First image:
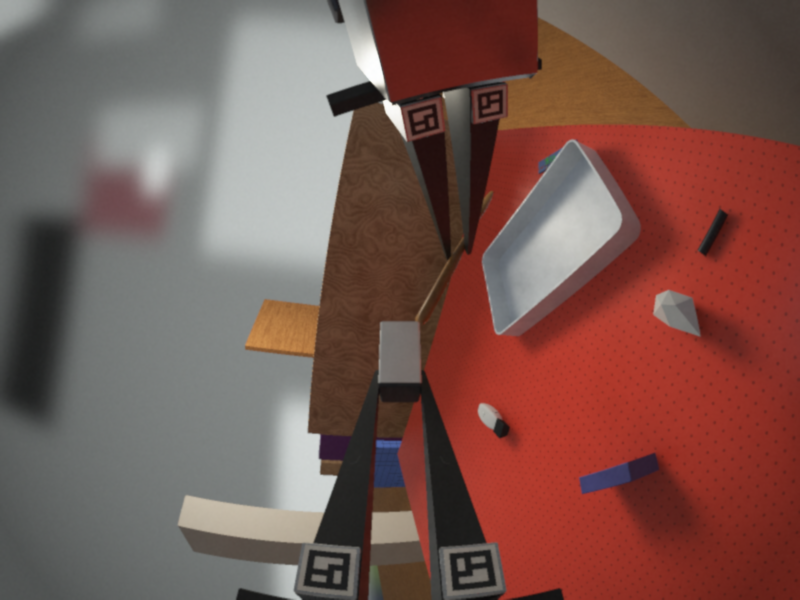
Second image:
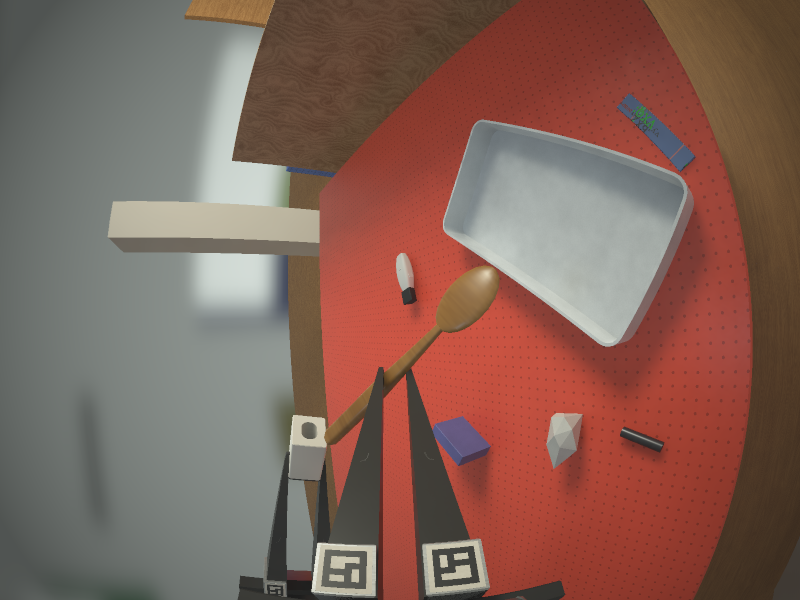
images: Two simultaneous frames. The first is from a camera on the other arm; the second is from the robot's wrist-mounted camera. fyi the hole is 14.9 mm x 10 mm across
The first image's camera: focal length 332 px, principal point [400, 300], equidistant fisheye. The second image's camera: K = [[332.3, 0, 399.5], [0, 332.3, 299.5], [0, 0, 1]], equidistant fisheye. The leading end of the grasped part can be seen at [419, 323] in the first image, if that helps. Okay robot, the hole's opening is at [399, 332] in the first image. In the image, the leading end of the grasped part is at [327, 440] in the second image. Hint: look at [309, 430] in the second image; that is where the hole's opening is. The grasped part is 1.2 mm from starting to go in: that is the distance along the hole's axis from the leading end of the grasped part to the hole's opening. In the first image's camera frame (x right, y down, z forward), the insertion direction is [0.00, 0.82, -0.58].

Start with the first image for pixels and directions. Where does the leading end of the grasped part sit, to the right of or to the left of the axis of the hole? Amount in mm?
right, 11 mm
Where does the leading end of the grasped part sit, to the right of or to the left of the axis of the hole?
right
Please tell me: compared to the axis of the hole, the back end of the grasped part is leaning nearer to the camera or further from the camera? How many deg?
further, 1.6 degrees
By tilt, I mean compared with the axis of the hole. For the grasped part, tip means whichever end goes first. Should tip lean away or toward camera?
away
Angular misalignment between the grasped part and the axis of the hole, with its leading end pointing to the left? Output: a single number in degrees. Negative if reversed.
26.9
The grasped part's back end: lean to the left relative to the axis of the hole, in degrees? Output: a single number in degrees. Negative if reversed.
-26.9
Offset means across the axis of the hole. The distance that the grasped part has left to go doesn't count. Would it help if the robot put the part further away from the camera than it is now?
Yes
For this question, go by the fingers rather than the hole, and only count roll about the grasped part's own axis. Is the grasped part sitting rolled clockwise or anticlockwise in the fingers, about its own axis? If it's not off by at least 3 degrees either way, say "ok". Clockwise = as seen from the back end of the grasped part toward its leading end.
anticlockwise
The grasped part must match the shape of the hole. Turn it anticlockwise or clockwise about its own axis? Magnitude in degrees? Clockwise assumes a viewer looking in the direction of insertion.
clockwise, 18.8 degrees
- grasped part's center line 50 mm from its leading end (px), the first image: [451, 264]
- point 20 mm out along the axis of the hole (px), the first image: [399, 304]
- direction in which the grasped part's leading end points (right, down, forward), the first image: [-0.45, 0.72, -0.52]
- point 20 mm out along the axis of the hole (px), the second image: [313, 407]
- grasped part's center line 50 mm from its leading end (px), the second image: [379, 389]
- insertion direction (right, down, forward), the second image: [-0.27, 0.89, 0.36]
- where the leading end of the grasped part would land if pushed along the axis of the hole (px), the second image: [327, 441]
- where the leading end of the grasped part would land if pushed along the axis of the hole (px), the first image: [419, 325]
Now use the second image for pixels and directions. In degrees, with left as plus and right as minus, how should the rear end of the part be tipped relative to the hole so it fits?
+26.4°
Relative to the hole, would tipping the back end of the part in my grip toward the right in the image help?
No
